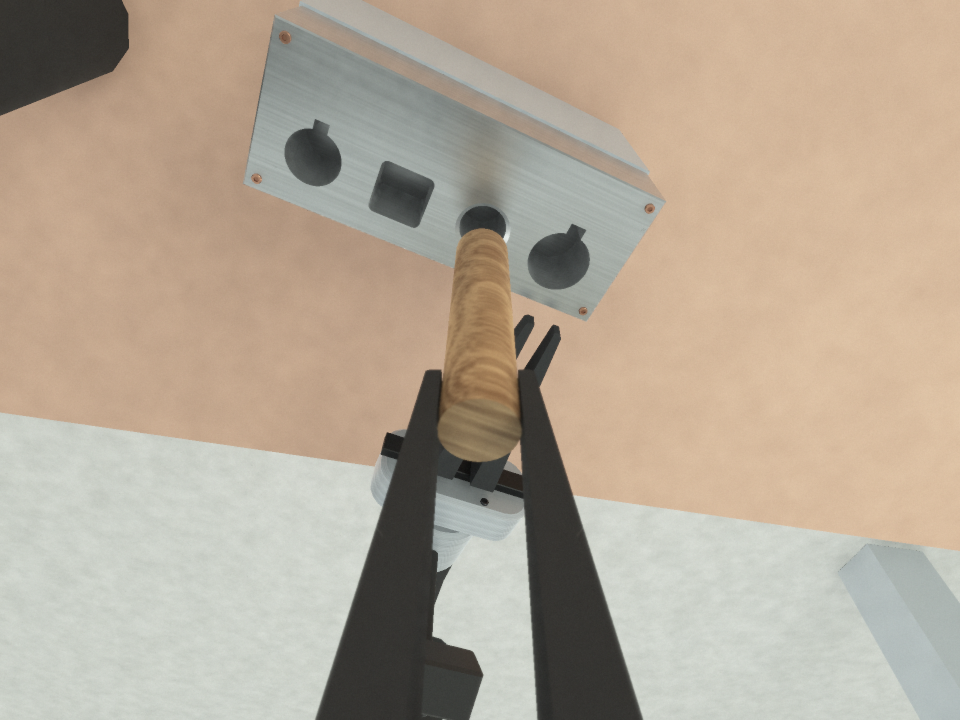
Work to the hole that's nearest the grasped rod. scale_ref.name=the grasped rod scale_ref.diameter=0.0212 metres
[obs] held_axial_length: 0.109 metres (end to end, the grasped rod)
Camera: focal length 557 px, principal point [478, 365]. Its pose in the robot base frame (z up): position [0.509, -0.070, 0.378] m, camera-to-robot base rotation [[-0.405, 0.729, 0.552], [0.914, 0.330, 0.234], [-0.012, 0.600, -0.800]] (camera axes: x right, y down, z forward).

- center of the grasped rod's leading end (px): [481, 253]
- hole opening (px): [482, 230]
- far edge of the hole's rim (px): [482, 251]
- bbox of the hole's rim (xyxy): [459, 207, 506, 251]
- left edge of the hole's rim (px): [459, 229]
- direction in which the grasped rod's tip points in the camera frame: [0.01, -0.58, 0.82]
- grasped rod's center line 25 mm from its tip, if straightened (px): [481, 282]
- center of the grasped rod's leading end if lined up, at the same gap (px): [482, 258]
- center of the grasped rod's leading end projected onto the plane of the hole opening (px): [482, 224]
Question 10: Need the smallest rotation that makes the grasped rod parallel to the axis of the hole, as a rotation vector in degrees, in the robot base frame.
[-1, 1, 0]
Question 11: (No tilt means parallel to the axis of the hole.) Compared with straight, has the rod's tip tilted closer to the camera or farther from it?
Farther from the camera.
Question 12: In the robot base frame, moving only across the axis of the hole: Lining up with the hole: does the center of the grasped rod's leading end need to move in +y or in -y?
+y
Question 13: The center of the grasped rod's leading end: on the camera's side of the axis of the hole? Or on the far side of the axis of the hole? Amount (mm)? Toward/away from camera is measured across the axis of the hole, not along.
2.5 mm to the camera's side
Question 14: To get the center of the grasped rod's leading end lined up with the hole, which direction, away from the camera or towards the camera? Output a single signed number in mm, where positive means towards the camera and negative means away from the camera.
-2.5
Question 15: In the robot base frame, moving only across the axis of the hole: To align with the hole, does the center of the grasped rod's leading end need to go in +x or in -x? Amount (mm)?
2.3 mm +x
